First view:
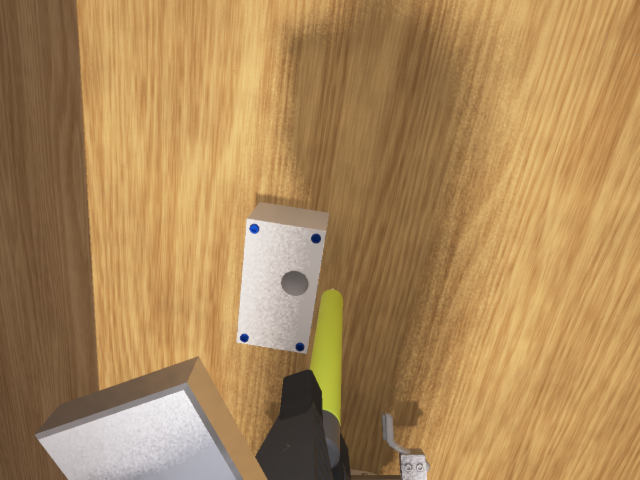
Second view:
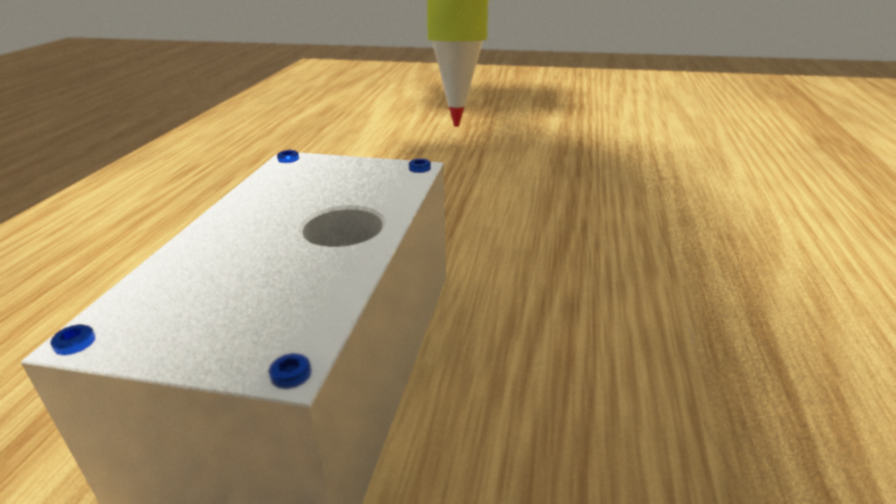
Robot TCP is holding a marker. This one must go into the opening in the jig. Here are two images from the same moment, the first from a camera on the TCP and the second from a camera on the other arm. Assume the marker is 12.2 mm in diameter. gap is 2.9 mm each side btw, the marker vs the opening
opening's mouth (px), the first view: (294, 284)
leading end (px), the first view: (332, 288)
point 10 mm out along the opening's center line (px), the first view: (292, 291)
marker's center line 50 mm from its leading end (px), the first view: (329, 324)
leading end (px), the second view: (456, 126)
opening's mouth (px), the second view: (342, 224)
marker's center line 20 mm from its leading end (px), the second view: (457, 27)
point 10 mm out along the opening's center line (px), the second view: (337, 184)
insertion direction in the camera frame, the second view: [0.02, 0.85, 0.53]
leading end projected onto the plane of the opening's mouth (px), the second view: (457, 210)
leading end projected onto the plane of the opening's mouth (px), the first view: (334, 274)
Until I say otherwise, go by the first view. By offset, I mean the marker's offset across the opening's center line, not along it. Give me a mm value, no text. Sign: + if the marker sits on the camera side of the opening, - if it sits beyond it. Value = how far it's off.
12.3
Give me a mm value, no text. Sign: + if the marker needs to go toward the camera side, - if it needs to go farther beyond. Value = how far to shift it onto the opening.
-12.3
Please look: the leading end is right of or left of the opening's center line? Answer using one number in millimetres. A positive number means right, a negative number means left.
23.9
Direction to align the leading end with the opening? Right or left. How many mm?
left, 23.9 mm
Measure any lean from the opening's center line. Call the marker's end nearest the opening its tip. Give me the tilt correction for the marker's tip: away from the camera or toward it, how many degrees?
Toward the camera, 7°
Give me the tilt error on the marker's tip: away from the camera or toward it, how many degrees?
Away from the camera, 7°
